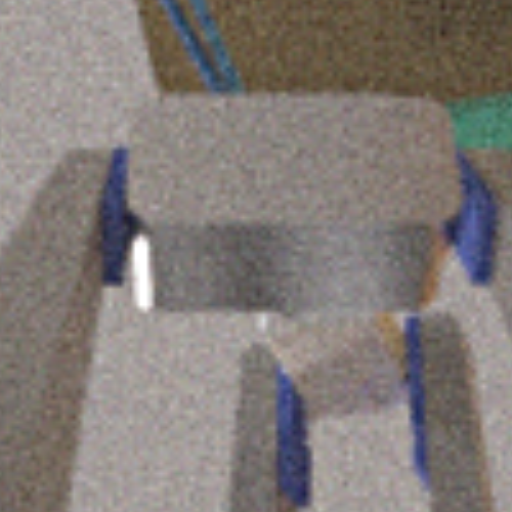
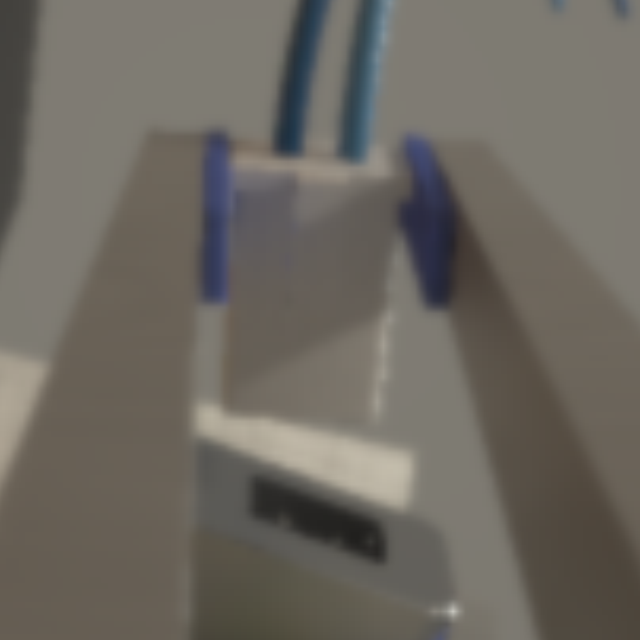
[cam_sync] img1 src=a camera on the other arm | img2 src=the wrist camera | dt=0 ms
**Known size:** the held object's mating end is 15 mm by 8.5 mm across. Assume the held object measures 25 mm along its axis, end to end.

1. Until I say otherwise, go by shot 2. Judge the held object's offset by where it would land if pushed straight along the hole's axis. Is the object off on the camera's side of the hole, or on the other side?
the camera's side
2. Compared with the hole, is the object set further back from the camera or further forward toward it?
Further forward
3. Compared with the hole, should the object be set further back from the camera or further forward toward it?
Further back
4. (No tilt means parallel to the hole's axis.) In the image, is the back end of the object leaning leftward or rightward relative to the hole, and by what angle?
Leftward, 19.1°
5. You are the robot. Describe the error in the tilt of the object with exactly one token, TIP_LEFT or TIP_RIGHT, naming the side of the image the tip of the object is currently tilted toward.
TIP_RIGHT
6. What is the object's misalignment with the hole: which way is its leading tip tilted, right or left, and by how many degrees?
Right, 19.1 degrees
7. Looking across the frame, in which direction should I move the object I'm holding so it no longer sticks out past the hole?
To the right.
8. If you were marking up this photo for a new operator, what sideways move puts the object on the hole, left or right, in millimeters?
Right, 7.1 mm
